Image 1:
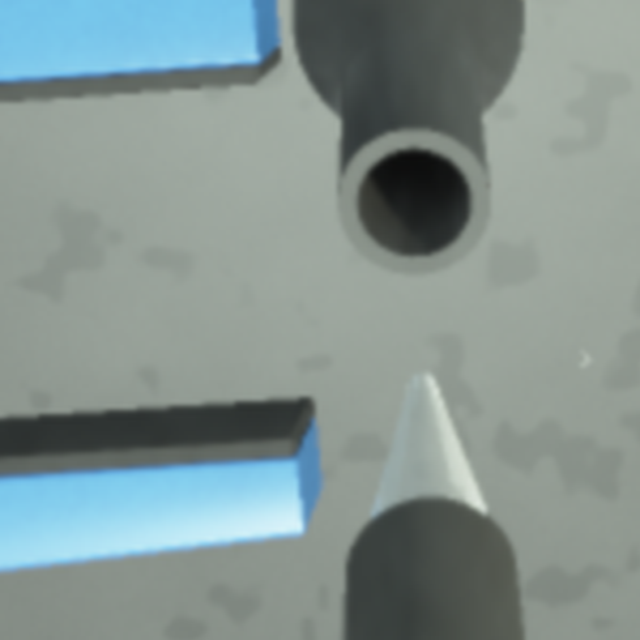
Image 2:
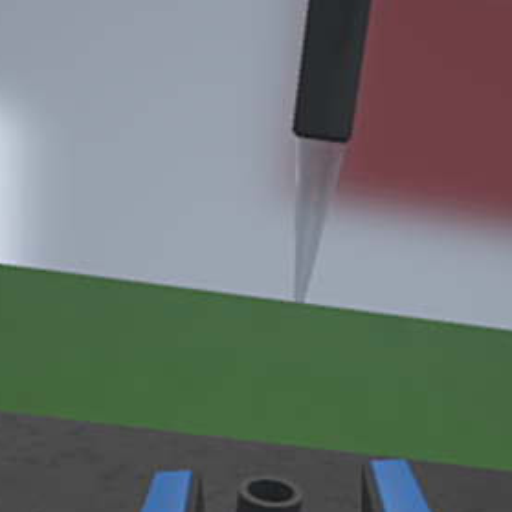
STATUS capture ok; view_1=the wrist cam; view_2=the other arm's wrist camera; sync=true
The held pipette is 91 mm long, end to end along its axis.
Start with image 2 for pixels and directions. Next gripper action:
It's lined up and straight, so guide it straight in.
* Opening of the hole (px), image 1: (414,202)
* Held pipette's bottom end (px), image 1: (422,384)
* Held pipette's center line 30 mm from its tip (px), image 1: (431,573)
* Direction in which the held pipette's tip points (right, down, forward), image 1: [-0.05, -0.36, 0.93]
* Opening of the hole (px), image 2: (270,490)
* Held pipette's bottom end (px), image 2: (298,303)
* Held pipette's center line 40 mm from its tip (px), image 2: (329,75)
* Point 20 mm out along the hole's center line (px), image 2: (284,397)
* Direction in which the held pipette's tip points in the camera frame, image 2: [-0.13, 0.95, 0.28]
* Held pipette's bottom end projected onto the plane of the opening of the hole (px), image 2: (271,490)
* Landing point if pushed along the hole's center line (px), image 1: (416,205)
